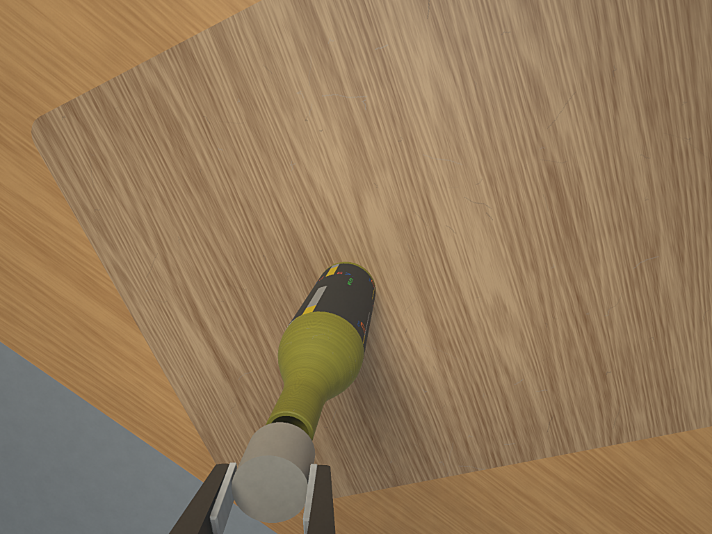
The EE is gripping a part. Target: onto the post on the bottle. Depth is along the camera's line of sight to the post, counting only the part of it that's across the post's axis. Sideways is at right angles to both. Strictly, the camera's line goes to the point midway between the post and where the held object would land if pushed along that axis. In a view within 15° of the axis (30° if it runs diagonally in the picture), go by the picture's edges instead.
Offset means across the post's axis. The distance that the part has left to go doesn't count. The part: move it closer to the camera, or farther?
Closer

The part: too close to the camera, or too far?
Too far

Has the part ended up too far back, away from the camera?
Yes

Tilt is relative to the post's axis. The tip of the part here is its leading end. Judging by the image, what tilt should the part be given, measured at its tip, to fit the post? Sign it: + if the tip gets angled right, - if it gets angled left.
3.4°

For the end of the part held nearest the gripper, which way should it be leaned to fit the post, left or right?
left

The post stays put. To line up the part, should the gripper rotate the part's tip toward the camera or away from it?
Rotate the tip 8.4° toward the camera.
